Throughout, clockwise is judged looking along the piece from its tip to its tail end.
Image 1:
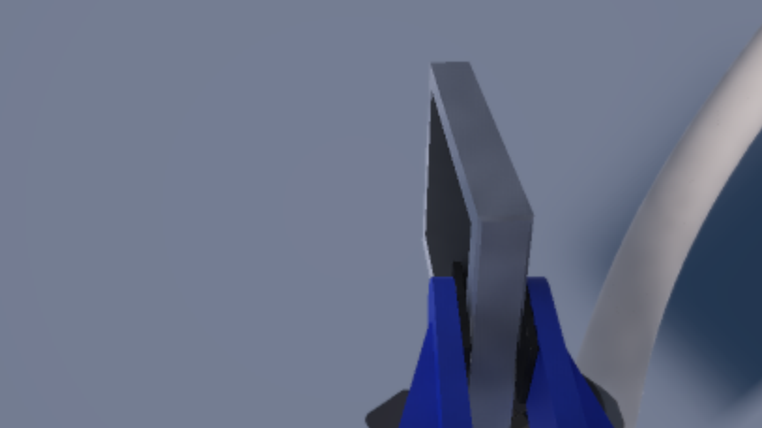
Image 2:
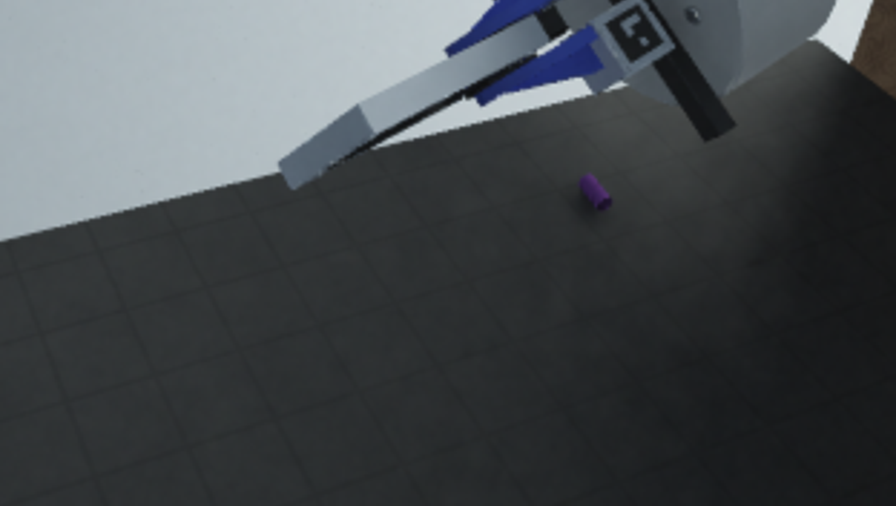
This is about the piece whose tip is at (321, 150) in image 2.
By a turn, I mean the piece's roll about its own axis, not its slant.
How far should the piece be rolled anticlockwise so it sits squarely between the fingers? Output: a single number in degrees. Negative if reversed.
0
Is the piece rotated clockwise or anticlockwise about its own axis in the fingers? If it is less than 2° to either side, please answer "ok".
ok
